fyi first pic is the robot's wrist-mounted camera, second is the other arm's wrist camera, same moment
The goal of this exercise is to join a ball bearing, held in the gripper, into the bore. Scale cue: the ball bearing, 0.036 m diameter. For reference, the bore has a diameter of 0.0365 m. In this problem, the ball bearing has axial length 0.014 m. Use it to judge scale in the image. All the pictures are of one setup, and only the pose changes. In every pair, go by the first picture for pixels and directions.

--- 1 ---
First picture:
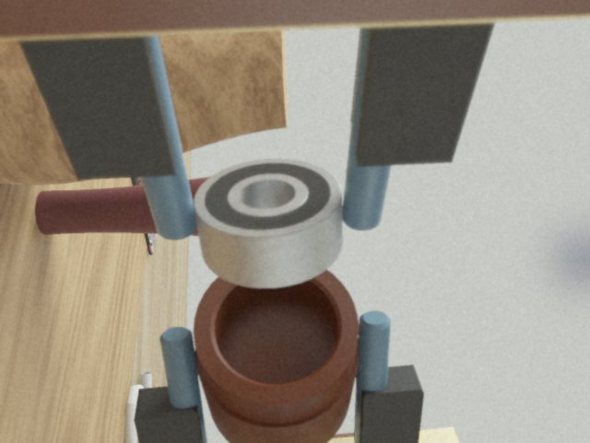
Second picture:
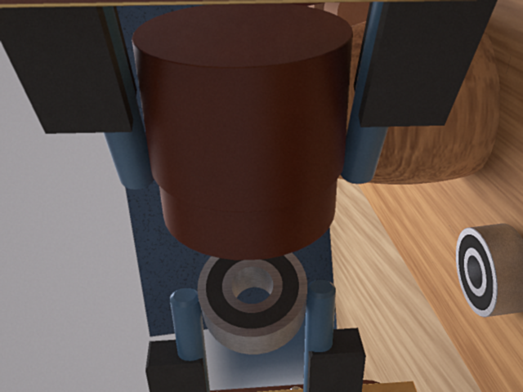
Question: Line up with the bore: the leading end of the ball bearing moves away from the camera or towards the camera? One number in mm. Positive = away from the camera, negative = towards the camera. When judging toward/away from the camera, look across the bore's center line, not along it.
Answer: -5.4
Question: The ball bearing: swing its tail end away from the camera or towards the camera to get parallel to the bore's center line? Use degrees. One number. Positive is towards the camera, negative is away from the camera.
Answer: +20
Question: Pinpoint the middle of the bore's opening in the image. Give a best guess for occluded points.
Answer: (276,323)
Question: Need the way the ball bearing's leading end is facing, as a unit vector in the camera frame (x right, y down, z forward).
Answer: [0.05, 0.82, 0.56]
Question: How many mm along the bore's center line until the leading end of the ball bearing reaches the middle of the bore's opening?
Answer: 34.9 mm

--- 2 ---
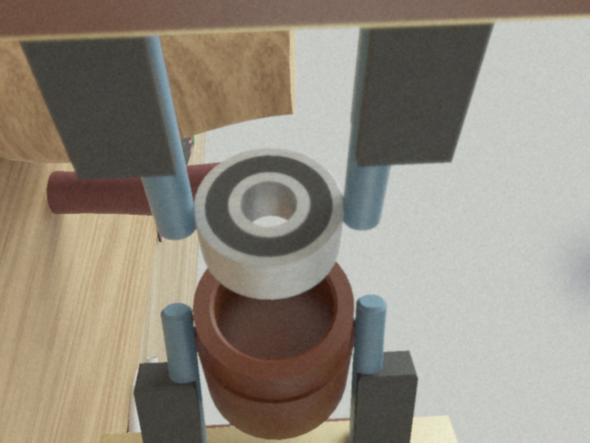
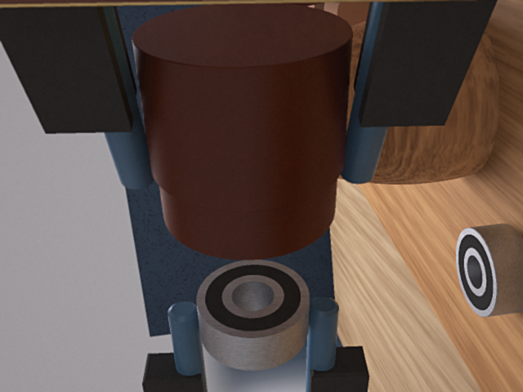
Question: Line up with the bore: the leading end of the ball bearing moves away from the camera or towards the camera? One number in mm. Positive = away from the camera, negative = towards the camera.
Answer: 0.0
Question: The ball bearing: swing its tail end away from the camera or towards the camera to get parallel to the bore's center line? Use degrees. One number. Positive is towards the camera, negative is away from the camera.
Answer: 0
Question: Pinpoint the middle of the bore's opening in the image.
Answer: (273,302)
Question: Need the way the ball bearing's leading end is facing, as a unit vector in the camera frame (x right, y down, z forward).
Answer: [0.00, 0.59, 0.81]
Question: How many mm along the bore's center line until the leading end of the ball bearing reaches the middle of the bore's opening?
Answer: 34.5 mm

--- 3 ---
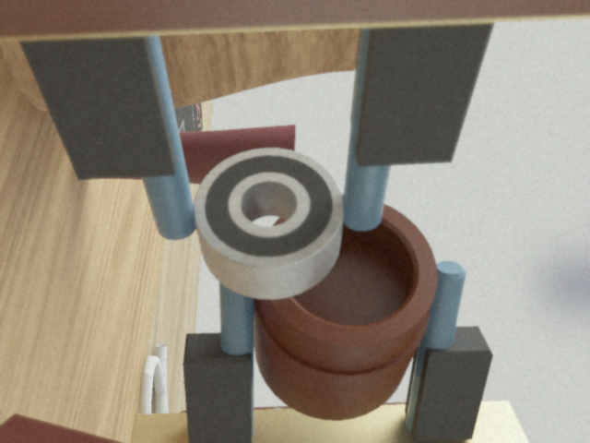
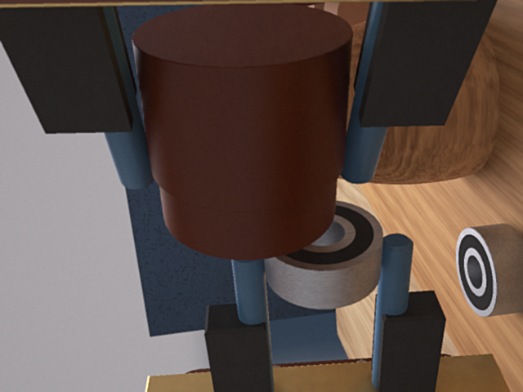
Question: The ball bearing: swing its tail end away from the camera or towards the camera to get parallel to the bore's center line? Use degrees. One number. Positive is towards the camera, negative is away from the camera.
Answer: -1
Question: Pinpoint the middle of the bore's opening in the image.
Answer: (348,263)
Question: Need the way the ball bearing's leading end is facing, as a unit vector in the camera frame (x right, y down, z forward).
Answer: [0.00, 0.59, 0.81]
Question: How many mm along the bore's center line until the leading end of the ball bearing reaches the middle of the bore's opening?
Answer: 11.2 mm

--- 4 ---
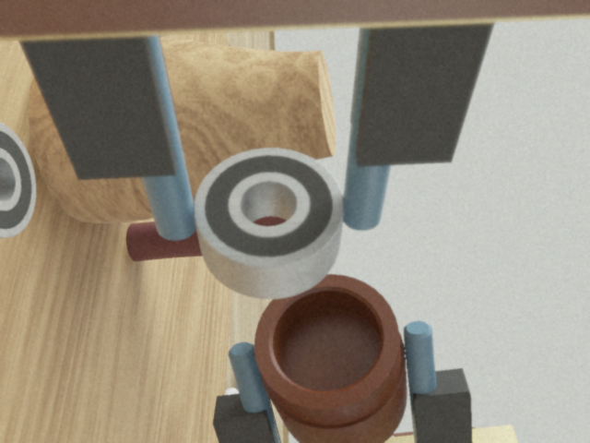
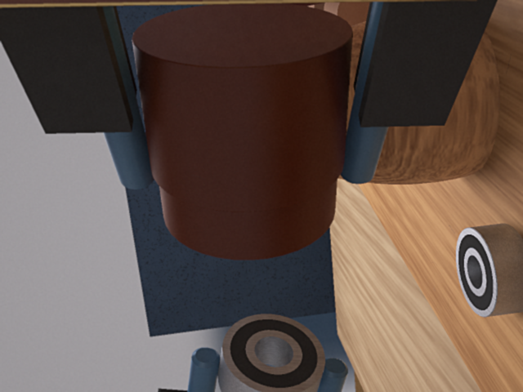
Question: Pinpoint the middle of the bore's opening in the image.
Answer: (325,337)
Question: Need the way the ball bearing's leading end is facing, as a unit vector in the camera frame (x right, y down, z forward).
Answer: [0.00, 0.59, 0.81]
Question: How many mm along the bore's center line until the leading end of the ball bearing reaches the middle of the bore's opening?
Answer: 61.1 mm
